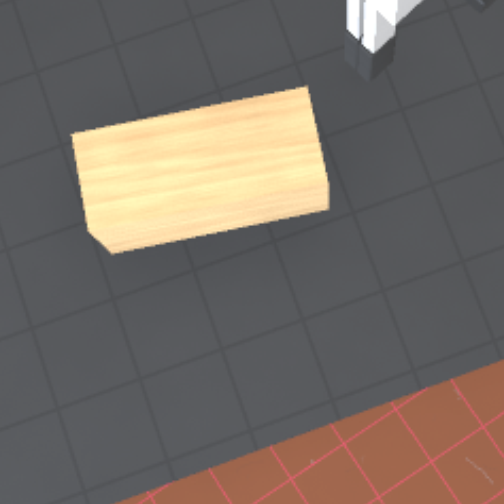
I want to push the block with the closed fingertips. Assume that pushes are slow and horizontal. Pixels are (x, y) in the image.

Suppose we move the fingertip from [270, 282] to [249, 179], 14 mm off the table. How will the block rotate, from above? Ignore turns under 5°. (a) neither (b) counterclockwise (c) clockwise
b

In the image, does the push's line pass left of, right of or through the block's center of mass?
Right of it

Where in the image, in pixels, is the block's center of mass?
[205, 173]
